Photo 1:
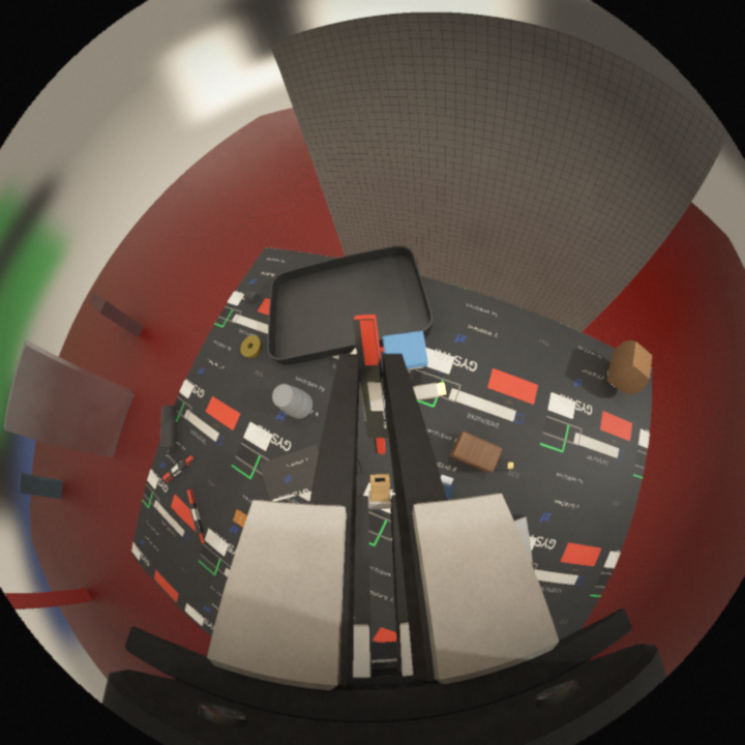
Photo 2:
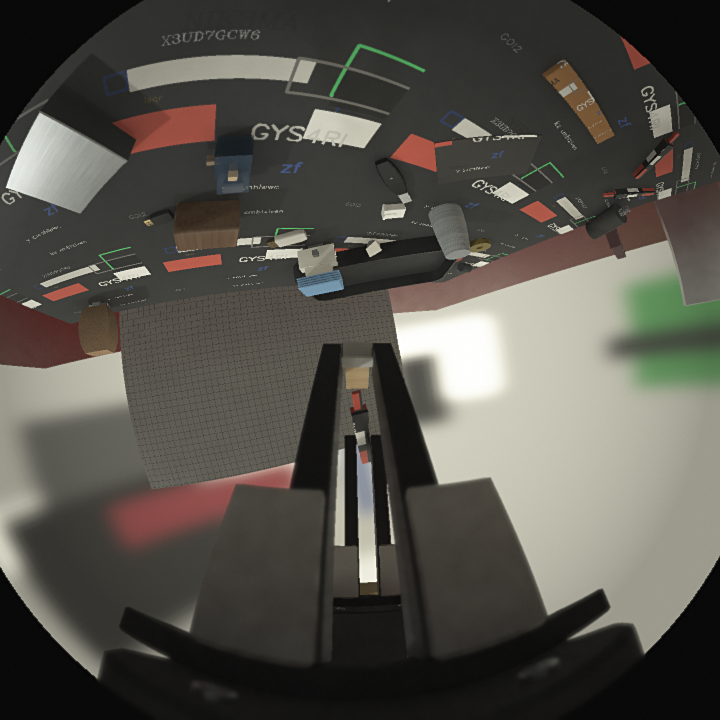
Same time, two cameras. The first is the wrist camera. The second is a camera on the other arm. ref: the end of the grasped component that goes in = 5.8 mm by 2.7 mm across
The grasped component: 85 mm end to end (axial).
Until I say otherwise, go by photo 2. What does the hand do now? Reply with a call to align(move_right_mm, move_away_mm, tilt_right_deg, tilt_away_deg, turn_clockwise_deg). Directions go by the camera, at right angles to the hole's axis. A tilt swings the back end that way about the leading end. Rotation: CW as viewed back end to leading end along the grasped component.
align(0.5, -7.0, -6, 7, -12)
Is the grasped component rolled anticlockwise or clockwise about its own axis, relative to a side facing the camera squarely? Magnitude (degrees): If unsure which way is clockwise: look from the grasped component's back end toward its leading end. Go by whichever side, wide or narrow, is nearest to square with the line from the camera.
Can't tell exactly from this view: somewhere between 23 degrees clockwise and 7 degrees anticlockwise. A closer look or another angle would help.
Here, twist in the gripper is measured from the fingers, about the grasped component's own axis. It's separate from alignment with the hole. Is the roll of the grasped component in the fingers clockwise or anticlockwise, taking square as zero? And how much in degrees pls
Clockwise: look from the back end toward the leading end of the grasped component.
Can't tell exactly from this view: somewhere between 36 degrees clockwise and 6 degrees clockwise. I'd look again from closer, or from another side.
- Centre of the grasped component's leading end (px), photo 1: (380, 451)
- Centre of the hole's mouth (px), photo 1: (380, 479)
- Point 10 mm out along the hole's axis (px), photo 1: (380, 468)
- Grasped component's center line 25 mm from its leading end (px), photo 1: (376, 422)
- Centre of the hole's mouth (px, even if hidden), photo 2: (357, 382)
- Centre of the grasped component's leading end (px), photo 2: (356, 392)
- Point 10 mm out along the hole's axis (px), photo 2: (357, 393)
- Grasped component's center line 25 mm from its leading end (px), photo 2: (359, 417)
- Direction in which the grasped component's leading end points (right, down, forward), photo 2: [-0.10, -0.80, -0.60]
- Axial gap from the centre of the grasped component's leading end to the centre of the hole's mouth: 18 mm
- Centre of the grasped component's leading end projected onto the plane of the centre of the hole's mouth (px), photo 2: (356, 373)
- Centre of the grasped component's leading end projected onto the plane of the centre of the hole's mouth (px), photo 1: (380, 471)
